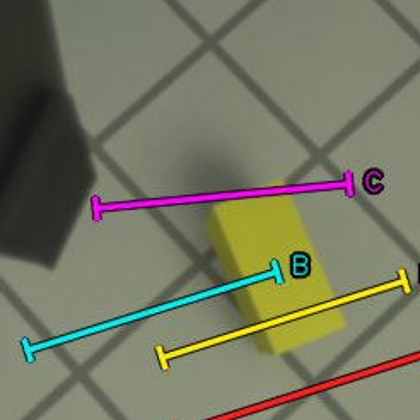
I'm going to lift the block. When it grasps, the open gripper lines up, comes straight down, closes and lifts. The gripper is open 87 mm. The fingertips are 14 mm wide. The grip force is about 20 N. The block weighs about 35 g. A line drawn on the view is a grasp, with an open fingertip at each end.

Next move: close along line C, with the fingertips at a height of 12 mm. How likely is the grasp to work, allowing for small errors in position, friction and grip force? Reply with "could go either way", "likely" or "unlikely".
unlikely
